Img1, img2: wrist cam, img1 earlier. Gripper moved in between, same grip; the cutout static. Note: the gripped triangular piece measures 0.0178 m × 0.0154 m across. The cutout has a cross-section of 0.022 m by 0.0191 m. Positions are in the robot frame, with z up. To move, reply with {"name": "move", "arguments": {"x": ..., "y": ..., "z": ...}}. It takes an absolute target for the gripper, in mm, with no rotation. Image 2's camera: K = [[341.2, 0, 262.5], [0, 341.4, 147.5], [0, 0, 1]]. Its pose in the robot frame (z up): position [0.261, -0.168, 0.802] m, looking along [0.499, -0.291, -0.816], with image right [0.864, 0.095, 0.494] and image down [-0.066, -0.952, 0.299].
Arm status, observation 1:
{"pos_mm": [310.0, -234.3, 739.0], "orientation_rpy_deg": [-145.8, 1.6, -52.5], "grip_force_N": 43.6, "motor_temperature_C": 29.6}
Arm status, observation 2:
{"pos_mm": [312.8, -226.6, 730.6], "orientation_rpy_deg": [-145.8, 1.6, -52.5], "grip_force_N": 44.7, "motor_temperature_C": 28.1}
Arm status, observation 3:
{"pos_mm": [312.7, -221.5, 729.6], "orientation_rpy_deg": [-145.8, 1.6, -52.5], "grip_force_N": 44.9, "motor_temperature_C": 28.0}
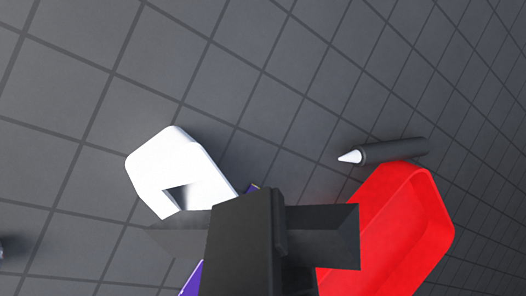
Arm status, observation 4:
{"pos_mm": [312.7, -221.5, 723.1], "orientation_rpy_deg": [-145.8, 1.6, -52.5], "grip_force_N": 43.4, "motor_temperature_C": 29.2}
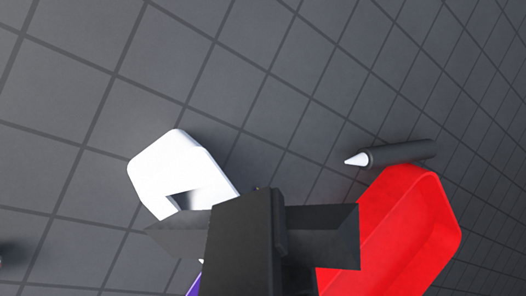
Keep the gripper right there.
{"name": "move", "arguments": {"x": 312.7, "y": -221.5, "z": 723.1}}
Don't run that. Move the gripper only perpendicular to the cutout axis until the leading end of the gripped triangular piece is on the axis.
{"name": "move", "arguments": {"x": 328.8, "y": -221.0, "z": 723.1}}
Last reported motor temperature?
29.2 C
